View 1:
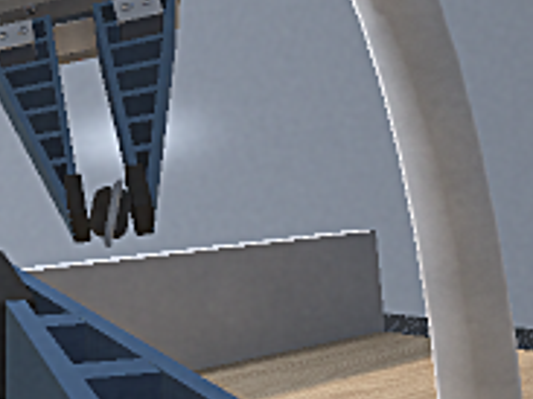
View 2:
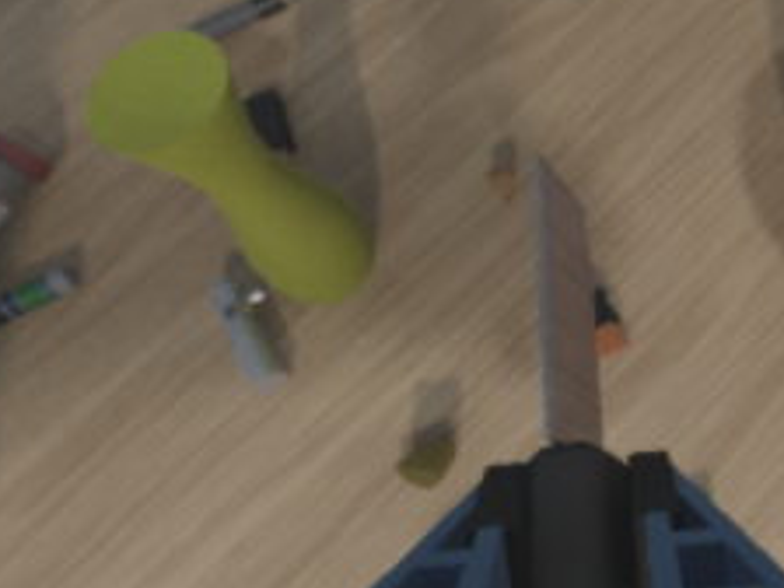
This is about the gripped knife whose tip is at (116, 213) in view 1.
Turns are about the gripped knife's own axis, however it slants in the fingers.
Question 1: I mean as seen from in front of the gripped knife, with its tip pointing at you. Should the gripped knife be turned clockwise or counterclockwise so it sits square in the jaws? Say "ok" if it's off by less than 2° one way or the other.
Counterclockwise

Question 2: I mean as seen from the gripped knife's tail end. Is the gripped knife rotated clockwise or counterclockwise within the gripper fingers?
Counterclockwise

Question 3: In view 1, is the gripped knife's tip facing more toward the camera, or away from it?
Toward
